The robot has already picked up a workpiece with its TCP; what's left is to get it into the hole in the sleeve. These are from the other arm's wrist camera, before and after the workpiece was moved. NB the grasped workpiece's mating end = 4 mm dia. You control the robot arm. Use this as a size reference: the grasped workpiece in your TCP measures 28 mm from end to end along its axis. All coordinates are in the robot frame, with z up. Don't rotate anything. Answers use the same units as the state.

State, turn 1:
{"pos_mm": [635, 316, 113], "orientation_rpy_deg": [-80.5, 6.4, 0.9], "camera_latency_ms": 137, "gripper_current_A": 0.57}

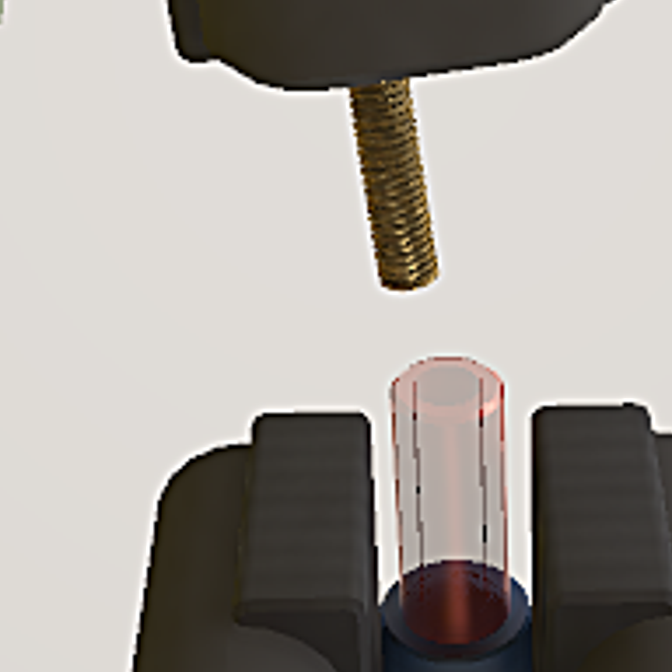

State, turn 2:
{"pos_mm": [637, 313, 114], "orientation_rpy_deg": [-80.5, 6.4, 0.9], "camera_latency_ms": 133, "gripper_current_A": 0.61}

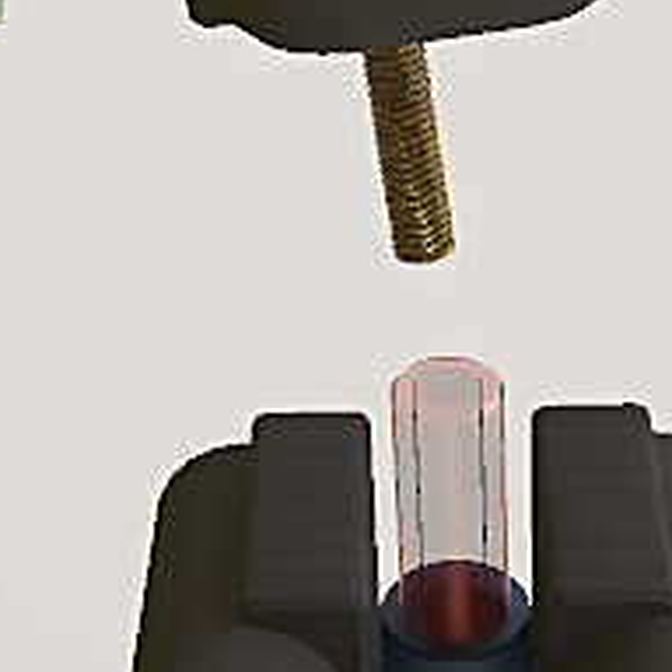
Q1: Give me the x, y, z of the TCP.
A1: [637, 313, 114]
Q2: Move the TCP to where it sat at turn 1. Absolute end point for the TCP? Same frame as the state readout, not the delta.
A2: [635, 316, 113]
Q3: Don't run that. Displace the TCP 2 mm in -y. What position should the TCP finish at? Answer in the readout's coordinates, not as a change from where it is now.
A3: [637, 311, 114]
